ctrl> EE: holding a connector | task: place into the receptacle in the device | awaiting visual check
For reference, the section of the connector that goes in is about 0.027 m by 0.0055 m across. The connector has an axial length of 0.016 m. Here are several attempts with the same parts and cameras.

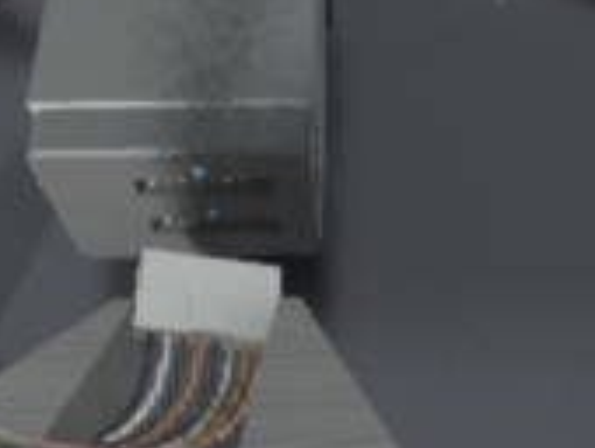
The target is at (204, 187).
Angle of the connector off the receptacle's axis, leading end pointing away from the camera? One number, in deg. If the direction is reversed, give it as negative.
-1.8

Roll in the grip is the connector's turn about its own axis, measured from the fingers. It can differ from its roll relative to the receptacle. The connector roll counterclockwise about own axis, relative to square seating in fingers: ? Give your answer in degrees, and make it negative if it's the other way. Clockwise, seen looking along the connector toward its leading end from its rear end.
-21.5

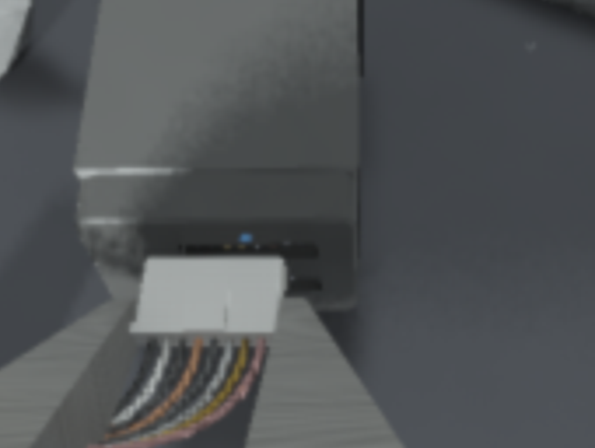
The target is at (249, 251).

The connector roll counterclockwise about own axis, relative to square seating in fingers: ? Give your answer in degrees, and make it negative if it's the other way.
3.6

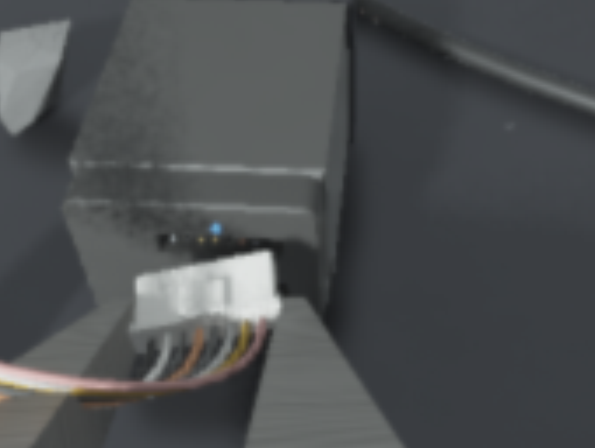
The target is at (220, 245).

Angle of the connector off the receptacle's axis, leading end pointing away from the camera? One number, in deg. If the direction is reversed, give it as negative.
11.8

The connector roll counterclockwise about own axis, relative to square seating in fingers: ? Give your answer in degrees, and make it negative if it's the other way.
7.1

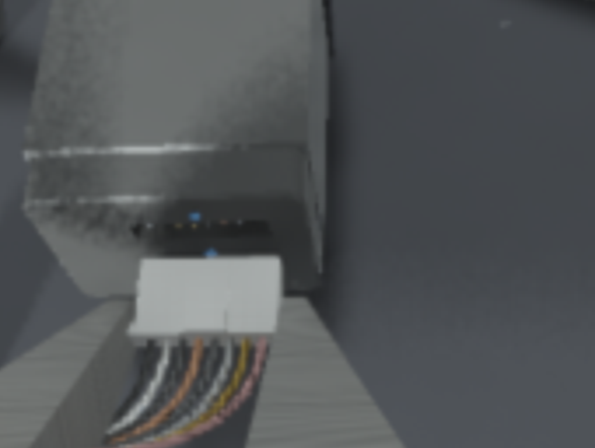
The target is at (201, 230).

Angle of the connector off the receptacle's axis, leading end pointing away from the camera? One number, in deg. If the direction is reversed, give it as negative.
0.0

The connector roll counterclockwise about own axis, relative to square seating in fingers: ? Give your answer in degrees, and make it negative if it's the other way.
0.0

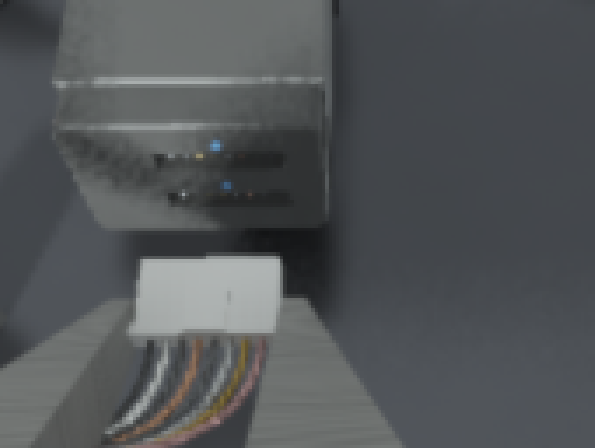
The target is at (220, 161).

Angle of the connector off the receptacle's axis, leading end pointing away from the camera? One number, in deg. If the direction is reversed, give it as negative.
0.0

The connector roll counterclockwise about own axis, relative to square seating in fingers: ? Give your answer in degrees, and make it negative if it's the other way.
0.0

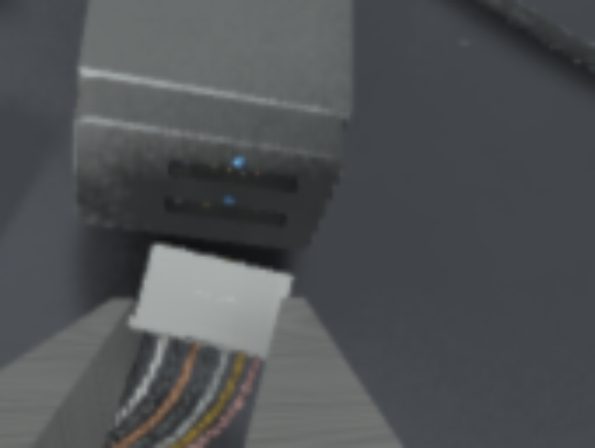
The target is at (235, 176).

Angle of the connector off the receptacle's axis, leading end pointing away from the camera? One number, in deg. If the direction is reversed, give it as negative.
-16.8

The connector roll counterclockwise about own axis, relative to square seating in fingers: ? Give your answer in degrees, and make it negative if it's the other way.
-12.4
